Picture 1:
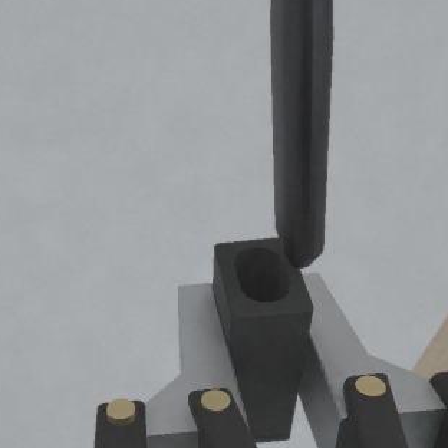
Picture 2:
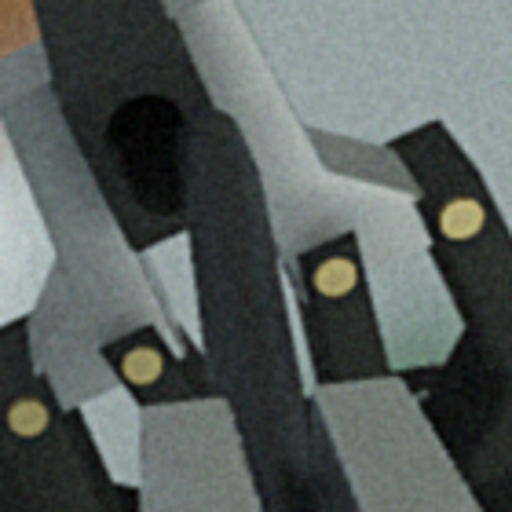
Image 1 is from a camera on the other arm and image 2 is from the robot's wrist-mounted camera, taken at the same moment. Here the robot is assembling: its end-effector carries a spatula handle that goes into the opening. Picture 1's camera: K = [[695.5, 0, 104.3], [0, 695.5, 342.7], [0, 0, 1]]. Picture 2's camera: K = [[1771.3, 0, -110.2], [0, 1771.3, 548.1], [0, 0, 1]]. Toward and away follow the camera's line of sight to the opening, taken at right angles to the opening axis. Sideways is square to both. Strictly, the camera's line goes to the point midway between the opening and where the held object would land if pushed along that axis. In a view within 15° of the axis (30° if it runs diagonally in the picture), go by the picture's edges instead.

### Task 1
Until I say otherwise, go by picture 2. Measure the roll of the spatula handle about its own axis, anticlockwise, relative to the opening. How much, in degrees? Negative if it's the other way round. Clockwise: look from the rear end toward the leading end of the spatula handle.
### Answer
0.3

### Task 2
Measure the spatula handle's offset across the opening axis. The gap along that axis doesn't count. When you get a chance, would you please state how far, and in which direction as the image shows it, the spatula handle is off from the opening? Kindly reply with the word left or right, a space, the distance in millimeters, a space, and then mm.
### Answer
right 6.2 mm

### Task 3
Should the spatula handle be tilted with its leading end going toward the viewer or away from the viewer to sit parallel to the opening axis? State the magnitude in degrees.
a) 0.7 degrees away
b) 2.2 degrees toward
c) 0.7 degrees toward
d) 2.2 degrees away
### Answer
d

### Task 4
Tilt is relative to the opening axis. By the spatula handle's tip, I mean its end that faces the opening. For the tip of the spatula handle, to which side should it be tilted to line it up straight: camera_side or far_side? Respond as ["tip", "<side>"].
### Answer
["tip", "far_side"]

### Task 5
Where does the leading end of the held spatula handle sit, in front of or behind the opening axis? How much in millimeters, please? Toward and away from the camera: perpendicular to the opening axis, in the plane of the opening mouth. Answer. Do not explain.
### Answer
0.5 mm in front

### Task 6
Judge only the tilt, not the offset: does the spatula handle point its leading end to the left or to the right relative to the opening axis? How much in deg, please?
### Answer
6.6 degrees right

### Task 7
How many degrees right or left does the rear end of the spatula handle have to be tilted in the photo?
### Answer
6.6° right.
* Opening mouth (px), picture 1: (261, 273)
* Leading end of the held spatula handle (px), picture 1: (298, 253)
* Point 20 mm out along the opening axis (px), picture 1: (271, 178)
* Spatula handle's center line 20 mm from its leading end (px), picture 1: (299, 157)
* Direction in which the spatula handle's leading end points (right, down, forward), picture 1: [0.20, 0.64, 0.74]
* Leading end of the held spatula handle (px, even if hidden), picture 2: (216, 142)
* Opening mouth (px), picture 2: (156, 155)
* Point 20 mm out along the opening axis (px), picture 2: (187, 241)
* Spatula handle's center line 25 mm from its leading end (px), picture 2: (237, 273)
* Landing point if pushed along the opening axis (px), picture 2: (209, 128)
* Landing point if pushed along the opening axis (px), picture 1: (296, 269)
